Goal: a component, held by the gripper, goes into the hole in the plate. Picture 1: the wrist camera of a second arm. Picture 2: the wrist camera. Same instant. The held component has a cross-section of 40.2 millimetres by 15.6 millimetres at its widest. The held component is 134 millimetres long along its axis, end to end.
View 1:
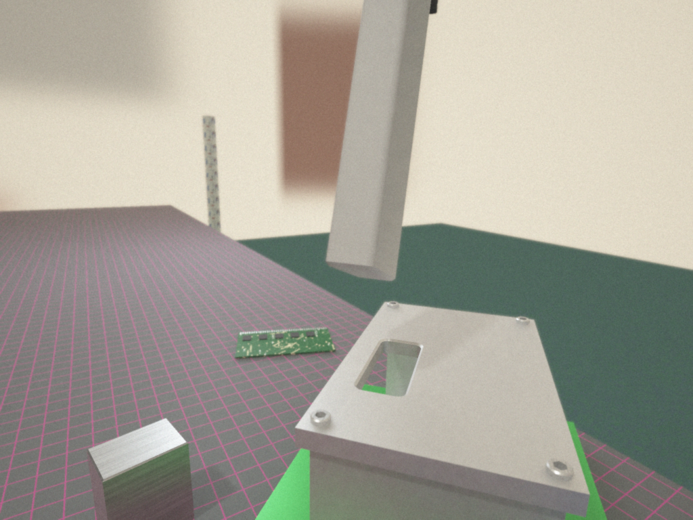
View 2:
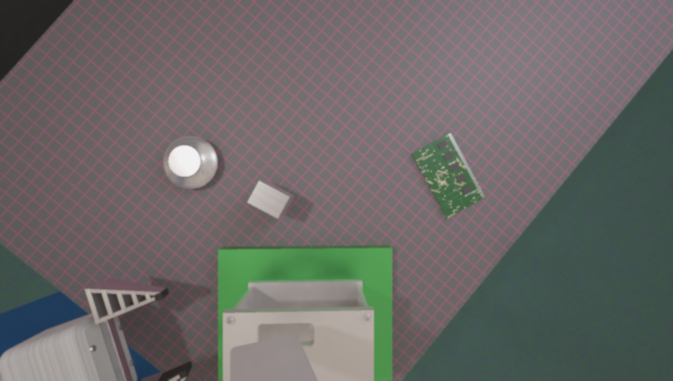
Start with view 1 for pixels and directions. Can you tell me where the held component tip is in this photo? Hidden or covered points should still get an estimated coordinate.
(363, 274)
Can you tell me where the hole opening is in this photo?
(391, 363)
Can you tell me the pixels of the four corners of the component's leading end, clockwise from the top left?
(327, 265), (369, 270), (392, 281), (359, 277)
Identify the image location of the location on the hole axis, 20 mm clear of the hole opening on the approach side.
(394, 312)
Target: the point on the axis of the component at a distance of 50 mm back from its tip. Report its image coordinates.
(382, 134)
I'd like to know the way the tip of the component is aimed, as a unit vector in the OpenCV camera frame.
[-0.14, 0.99, -0.10]
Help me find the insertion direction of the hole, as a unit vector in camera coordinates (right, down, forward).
[-0.02, 0.97, 0.23]
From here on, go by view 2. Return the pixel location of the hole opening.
(285, 335)
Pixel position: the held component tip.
(265, 351)
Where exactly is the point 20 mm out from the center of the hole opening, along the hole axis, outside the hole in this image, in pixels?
(281, 352)
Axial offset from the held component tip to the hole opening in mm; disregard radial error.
35.0 mm
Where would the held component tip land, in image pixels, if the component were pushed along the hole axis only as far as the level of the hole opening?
(276, 322)
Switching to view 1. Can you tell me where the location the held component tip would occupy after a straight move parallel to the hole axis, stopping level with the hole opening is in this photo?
(361, 367)
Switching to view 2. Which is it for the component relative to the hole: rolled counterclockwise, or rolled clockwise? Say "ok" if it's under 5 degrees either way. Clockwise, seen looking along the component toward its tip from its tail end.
ok
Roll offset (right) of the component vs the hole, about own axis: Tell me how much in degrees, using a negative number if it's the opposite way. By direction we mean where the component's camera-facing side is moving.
0.0
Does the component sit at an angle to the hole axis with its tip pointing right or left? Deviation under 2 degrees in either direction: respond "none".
left
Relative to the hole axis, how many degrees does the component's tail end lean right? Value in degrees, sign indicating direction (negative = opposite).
19.5
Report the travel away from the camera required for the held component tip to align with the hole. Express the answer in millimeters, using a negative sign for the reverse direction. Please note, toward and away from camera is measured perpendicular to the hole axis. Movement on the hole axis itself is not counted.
7.1
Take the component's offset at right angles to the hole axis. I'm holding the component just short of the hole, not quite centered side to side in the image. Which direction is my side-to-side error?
Leftward.
